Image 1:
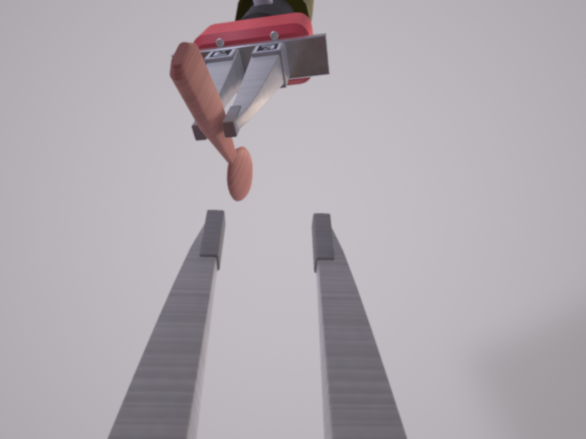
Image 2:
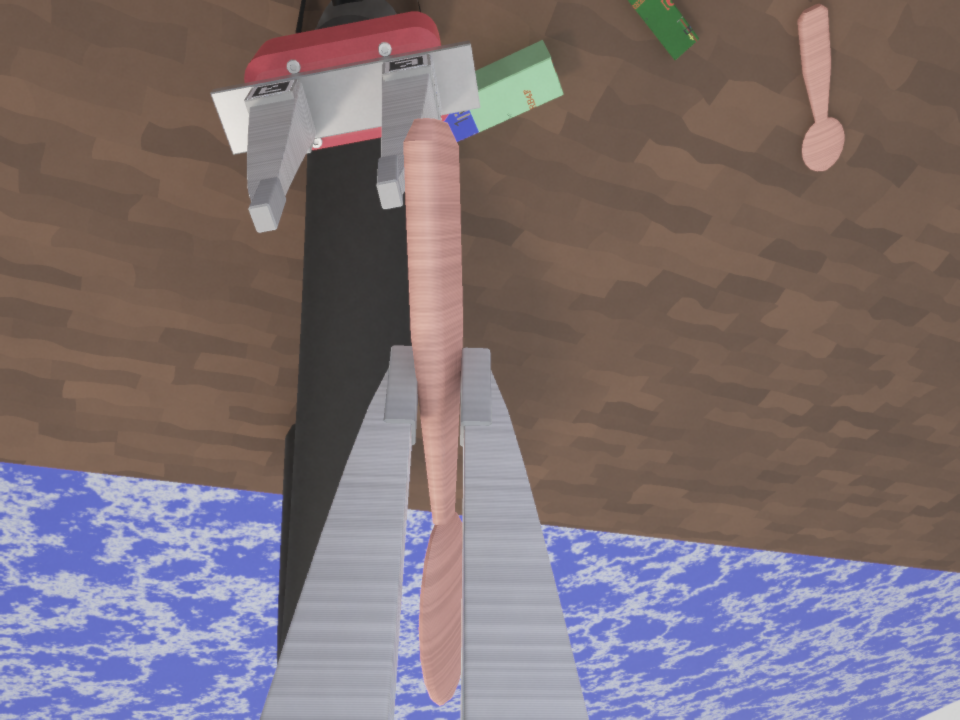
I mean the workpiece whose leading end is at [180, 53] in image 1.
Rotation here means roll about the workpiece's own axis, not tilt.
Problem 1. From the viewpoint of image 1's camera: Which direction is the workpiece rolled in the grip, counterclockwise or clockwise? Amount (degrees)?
18.9° clockwise
